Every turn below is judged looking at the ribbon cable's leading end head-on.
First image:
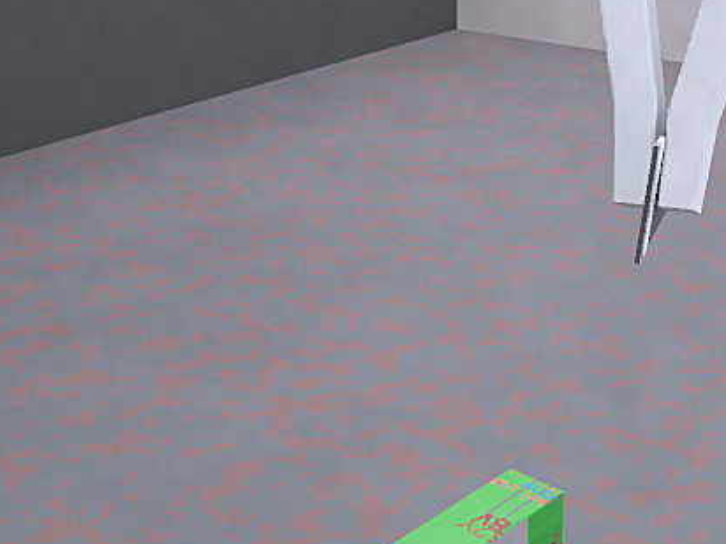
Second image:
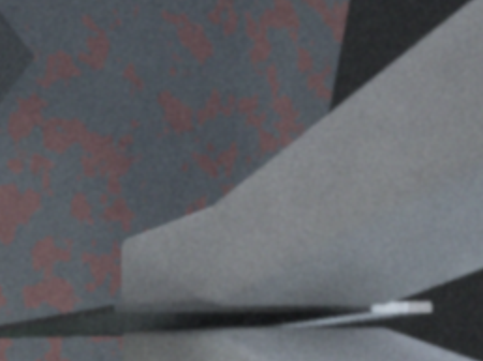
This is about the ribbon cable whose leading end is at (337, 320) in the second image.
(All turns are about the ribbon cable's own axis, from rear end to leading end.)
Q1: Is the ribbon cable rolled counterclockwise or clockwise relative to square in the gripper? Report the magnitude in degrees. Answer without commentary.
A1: 6 deg clockwise
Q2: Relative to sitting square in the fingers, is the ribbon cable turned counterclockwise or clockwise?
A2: Clockwise
